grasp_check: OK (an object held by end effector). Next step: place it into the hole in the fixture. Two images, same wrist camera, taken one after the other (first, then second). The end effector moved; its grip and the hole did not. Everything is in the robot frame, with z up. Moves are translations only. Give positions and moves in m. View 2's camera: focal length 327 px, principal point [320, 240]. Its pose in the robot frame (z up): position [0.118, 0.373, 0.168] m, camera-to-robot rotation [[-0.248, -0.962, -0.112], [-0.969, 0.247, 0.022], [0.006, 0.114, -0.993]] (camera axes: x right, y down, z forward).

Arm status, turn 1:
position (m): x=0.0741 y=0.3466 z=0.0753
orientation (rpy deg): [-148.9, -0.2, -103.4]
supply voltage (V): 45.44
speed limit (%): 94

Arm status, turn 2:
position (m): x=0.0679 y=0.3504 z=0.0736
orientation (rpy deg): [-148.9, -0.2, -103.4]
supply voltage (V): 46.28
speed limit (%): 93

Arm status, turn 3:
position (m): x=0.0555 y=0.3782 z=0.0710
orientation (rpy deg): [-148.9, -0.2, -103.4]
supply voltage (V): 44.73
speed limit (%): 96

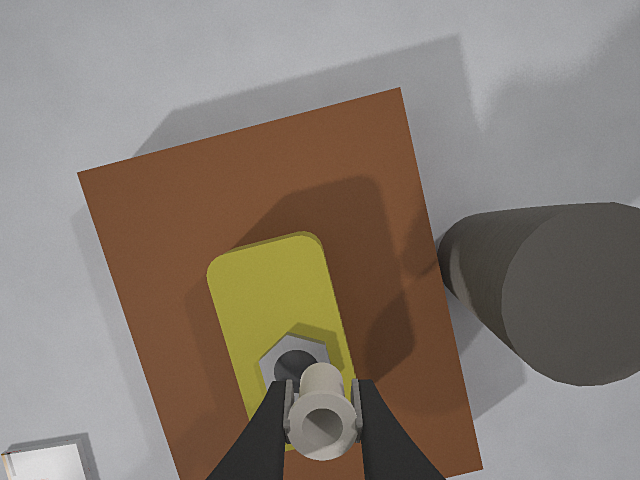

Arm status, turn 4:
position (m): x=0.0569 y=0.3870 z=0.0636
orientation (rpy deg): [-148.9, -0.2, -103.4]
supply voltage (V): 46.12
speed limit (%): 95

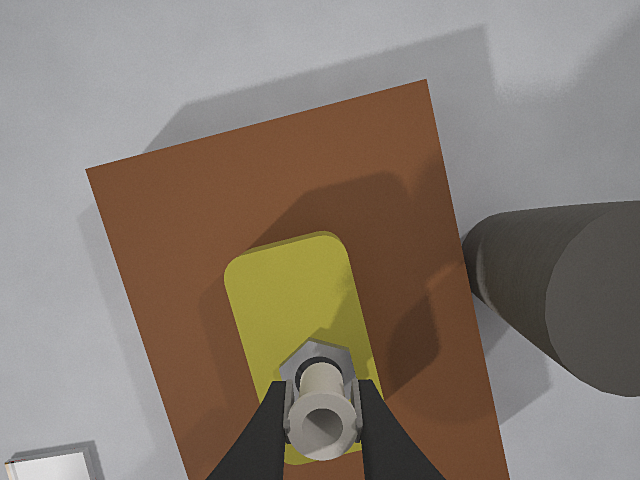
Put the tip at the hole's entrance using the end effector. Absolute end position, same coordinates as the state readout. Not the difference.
x=0.0571 y=0.3879 z=0.0613

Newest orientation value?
[-148.9, -0.2, -103.4]

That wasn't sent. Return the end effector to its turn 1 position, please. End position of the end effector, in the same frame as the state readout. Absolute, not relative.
x=0.0741 y=0.3466 z=0.0753
